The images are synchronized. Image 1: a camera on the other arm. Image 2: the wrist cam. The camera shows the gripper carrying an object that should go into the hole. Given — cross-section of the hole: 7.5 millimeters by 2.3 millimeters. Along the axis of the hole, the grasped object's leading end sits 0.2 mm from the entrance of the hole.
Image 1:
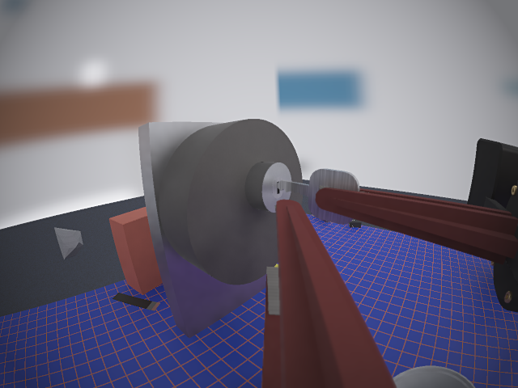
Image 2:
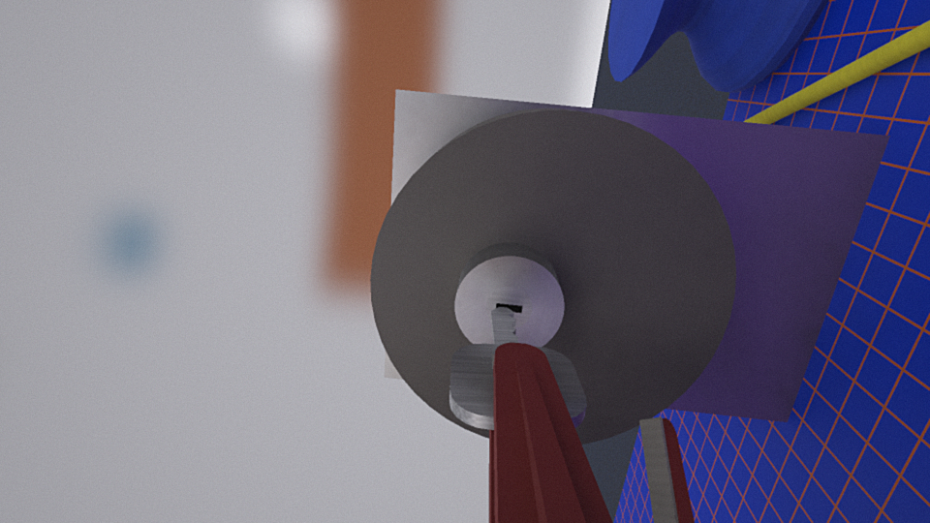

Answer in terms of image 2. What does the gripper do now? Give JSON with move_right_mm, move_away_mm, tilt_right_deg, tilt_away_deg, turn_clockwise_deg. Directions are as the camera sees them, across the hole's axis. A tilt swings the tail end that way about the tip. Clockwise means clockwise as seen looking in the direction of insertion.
{"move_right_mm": 1.9, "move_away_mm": -0.5, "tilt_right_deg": -3, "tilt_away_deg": -2, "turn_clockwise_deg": 2}
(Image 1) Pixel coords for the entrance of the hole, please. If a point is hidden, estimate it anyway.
(278, 187)
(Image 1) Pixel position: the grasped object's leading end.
(277, 185)
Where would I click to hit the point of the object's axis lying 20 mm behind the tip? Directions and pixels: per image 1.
(306, 190)
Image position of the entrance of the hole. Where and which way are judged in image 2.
(509, 308)
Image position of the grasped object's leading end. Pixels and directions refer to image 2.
(502, 310)
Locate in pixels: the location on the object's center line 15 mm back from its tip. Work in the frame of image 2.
(506, 335)
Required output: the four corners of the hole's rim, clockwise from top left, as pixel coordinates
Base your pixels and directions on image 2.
(496, 302), (522, 305), (521, 313), (495, 310)
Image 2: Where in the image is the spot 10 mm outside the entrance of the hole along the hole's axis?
(510, 323)
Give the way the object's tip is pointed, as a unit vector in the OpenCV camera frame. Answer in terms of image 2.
[0.00, -0.34, 0.94]
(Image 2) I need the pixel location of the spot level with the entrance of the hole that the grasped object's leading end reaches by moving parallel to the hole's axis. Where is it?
(502, 309)
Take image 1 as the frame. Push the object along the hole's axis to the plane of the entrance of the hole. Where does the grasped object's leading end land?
(277, 185)
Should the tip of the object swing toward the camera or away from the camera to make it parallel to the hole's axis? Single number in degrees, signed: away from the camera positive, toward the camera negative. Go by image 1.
0
